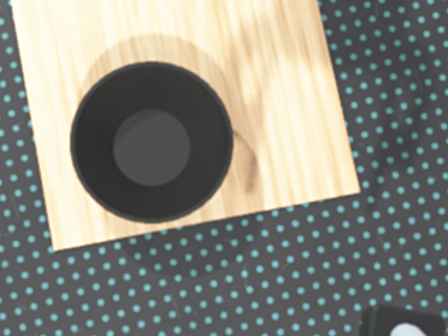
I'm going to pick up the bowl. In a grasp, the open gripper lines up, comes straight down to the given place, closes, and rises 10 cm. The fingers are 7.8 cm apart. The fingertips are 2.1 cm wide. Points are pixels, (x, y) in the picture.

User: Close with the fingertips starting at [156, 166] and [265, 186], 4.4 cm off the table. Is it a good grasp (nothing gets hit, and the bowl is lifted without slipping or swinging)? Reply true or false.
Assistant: false
